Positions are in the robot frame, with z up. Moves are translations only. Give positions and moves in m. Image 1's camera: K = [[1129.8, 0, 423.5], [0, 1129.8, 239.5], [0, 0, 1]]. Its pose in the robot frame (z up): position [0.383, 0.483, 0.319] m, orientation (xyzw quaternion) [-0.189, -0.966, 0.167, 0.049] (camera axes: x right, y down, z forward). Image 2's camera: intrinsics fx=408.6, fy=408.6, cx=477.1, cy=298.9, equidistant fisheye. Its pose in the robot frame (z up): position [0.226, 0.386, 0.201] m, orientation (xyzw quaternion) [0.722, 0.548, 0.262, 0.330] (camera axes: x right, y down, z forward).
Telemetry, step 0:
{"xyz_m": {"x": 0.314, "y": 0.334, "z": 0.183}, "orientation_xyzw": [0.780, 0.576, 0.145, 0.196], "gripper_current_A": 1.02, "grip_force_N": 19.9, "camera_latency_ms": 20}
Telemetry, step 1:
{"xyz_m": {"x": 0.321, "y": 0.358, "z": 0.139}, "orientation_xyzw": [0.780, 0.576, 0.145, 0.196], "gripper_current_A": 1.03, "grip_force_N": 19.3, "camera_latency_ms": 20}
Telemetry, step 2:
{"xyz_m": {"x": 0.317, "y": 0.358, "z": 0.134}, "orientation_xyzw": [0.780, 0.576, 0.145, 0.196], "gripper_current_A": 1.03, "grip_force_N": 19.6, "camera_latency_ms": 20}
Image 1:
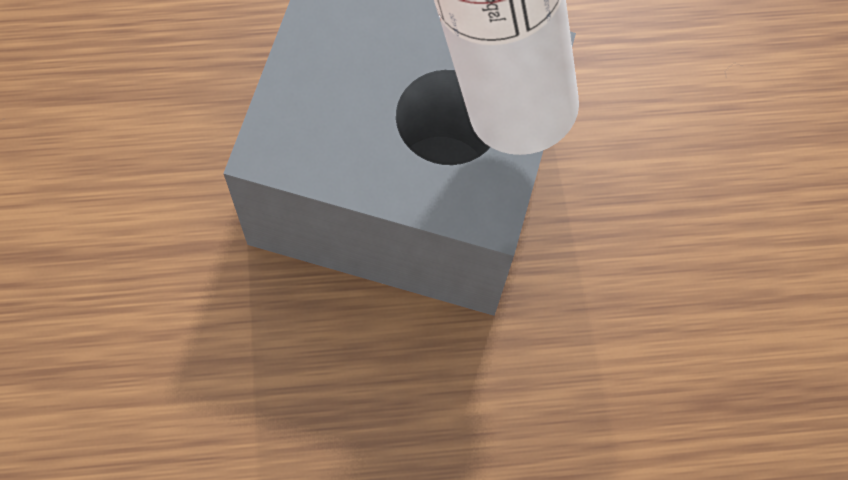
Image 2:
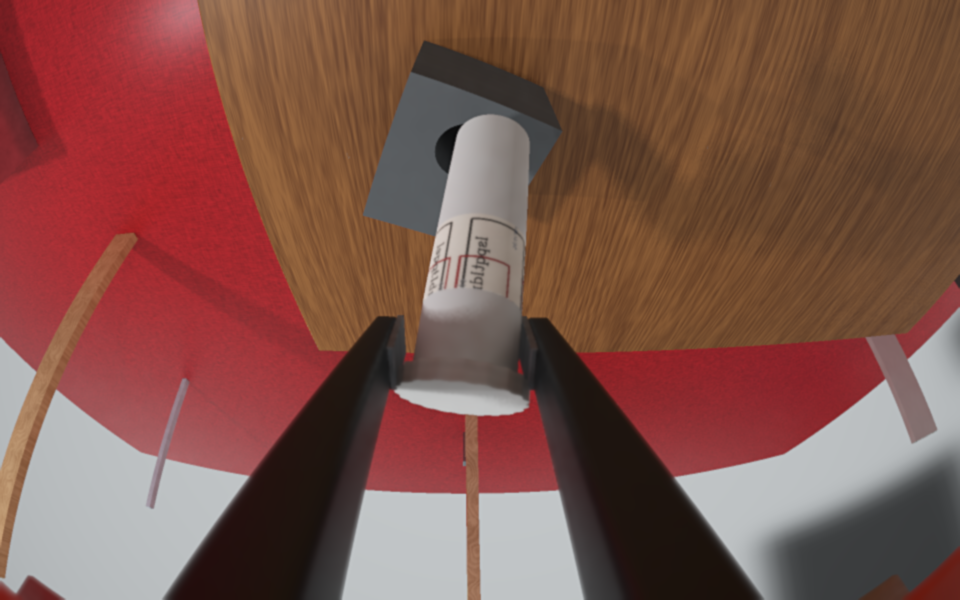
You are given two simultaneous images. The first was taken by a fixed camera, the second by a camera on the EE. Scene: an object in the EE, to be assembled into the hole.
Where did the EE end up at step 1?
{"x": 0.321, "y": 0.358, "z": 0.139}
